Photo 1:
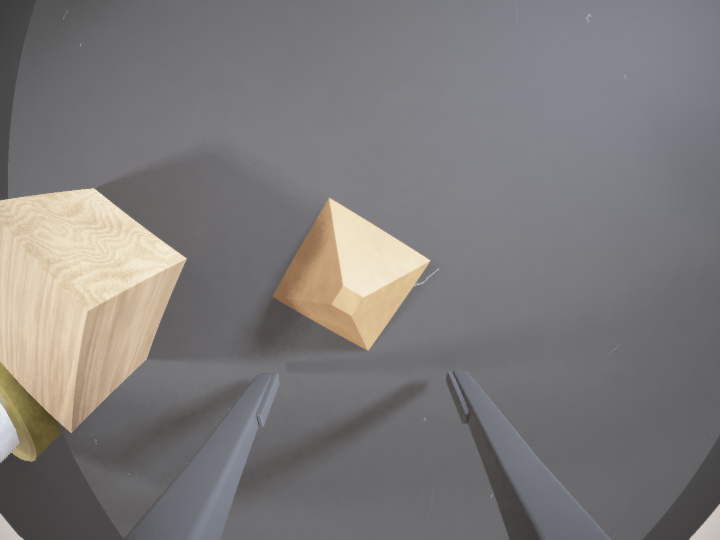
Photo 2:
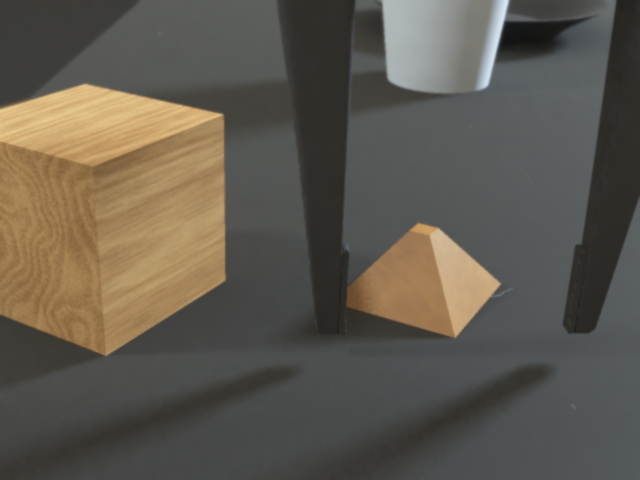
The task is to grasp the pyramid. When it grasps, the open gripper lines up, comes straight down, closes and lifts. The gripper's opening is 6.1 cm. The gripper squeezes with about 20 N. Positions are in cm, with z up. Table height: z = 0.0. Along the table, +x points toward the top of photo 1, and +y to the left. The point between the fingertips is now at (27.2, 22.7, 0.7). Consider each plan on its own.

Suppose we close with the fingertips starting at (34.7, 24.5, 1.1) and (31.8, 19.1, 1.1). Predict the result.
The fingers miss it, and close on air.

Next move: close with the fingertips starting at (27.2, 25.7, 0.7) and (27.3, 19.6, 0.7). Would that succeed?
No.

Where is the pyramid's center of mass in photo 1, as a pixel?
(349, 284)

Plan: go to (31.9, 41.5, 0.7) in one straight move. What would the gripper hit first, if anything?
The wooden cube

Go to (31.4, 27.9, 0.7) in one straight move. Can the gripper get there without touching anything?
No.

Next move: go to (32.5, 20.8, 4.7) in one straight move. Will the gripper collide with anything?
No

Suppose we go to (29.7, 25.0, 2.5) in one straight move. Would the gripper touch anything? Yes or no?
No

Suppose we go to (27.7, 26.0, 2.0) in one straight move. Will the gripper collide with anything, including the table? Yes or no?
No
